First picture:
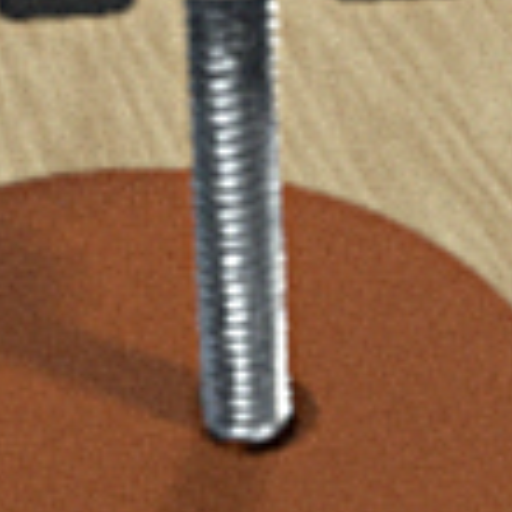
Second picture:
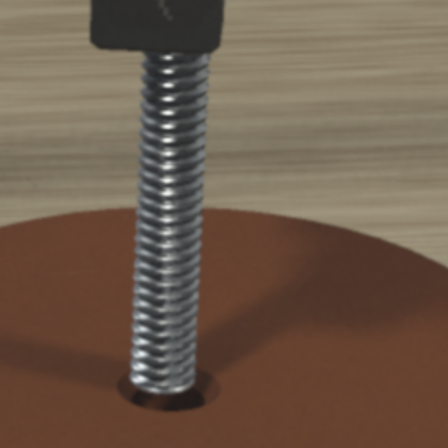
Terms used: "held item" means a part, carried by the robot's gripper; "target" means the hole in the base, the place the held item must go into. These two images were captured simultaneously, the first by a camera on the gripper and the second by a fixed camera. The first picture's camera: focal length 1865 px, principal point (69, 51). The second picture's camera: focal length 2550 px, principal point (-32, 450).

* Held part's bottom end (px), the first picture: (244, 414)
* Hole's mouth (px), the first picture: (252, 410)
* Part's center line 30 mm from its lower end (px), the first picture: (230, 50)
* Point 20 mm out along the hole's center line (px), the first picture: (248, 179)
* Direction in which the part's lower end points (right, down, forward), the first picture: [0.07, 0.87, 0.49]
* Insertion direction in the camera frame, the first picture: [0.06, 0.86, 0.50]
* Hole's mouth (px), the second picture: (168, 387)
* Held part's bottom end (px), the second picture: (162, 381)
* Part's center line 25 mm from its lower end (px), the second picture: (173, 121)
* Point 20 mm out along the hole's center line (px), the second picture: (174, 182)
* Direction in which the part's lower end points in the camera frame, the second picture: [0.00, 0.88, 0.47]
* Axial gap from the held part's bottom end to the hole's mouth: 0.2 mm
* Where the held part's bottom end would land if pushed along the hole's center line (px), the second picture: (162, 383)
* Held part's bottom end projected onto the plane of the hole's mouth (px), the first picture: (244, 416)
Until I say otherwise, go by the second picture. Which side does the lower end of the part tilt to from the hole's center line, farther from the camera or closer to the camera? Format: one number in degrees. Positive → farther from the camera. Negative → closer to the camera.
-0.7
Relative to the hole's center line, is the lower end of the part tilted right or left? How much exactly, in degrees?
Left, 0.7 degrees
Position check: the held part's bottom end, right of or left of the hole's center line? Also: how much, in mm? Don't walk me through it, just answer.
Left, 0.6 mm
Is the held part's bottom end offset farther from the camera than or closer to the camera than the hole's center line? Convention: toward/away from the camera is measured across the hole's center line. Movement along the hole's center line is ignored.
Farther
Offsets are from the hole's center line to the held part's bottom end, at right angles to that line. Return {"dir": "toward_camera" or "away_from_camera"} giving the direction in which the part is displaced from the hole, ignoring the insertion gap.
{"dir": "away_from_camera"}
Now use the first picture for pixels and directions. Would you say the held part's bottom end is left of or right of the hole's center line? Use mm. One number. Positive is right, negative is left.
-0.6
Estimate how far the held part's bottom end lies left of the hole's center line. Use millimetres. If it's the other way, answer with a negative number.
+0.6
